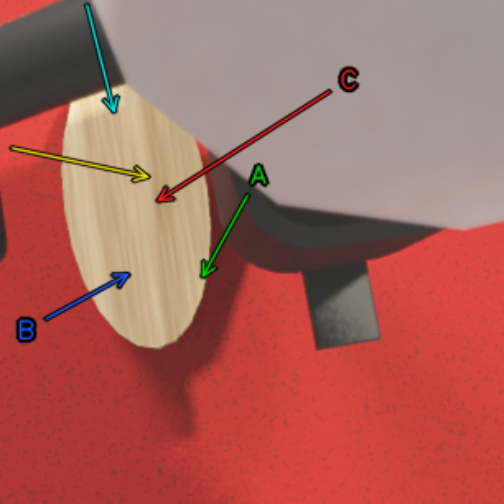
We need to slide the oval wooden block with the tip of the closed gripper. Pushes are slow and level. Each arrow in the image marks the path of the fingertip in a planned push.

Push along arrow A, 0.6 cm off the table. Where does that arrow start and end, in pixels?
From (247, 195) to (203, 276)

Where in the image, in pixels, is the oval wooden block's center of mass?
(138, 207)

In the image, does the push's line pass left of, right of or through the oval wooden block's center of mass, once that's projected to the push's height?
Right of it

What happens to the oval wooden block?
It slides, and turns clockwise by about 20° (seen from above).
